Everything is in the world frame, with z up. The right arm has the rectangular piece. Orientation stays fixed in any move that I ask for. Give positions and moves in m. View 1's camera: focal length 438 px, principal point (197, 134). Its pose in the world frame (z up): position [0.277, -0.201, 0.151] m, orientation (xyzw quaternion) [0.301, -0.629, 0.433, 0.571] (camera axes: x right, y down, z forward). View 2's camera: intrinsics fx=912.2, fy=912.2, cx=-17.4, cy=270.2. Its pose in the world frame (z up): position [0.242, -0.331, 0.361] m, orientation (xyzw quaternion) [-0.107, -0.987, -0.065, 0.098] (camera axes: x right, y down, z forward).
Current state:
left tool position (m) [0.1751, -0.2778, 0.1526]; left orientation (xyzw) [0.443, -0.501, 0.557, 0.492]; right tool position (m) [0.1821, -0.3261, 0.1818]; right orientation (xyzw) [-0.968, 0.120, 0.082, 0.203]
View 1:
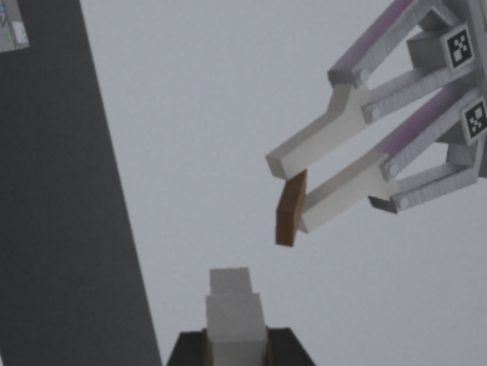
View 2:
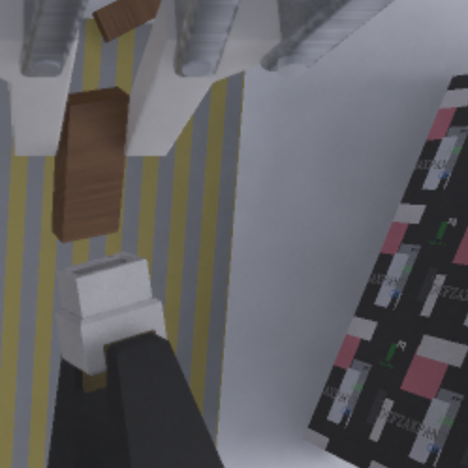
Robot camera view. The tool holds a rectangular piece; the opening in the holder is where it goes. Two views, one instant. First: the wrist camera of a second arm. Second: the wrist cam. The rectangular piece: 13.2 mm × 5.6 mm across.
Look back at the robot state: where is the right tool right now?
[0.1821, -0.3261, 0.1818]
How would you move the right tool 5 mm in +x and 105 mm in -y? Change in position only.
[0.0050, -0.1050, 0.0000]
